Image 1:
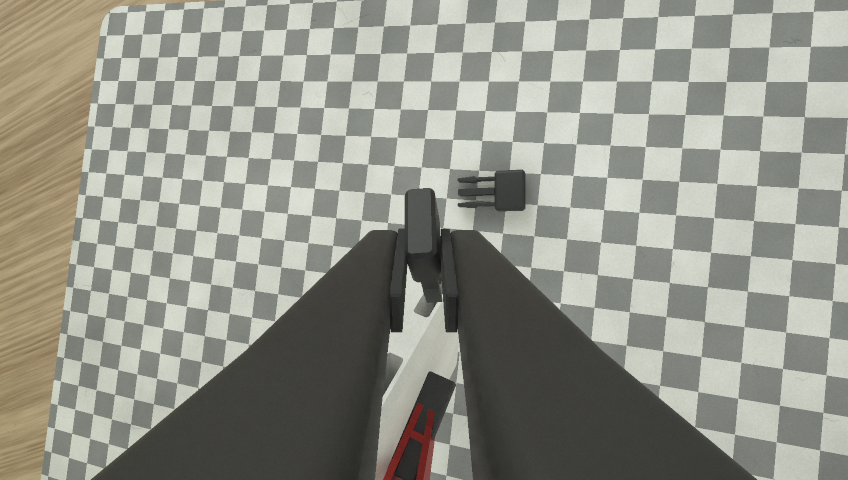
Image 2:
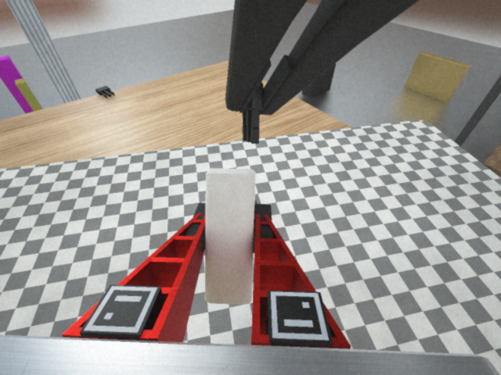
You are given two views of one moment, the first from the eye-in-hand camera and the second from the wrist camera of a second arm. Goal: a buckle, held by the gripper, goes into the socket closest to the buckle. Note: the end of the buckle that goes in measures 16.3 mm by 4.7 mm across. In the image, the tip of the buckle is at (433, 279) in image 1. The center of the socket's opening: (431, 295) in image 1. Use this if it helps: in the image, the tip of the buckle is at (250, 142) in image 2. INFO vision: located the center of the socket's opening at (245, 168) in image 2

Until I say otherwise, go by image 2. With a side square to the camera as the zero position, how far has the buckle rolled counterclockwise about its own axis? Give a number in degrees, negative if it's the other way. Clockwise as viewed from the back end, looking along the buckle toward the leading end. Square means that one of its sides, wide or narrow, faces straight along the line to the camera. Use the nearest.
24
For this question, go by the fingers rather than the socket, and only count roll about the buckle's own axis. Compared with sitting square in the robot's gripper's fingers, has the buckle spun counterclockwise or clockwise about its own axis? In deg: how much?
counterclockwise, 1°
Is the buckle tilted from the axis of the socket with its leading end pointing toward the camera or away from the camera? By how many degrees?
away, 14°
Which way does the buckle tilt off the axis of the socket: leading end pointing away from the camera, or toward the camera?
away
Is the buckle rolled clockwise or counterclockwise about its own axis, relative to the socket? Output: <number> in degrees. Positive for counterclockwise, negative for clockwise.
26
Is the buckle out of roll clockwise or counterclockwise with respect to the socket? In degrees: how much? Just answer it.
counterclockwise, 26°
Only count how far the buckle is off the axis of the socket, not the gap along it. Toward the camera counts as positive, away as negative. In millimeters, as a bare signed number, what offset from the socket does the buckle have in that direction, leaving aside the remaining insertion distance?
6
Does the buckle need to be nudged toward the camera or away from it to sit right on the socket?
Away from it
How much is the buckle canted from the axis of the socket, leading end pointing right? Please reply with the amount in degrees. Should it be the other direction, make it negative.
1
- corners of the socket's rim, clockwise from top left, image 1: (435, 274), (449, 280), (428, 318), (412, 311)
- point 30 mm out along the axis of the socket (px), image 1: (432, 234)
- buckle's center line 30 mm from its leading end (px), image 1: (421, 228)
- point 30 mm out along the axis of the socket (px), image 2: (246, 121)
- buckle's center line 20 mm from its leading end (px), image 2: (250, 108)
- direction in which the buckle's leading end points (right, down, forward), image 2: [0.00, 0.95, 0.31]
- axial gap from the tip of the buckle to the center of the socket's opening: 17 mm
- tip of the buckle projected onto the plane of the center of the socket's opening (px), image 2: (250, 168)
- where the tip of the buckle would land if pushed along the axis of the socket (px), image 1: (433, 311)
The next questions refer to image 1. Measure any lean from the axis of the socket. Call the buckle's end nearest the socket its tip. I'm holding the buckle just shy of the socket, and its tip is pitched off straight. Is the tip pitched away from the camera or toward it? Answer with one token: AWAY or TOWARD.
AWAY
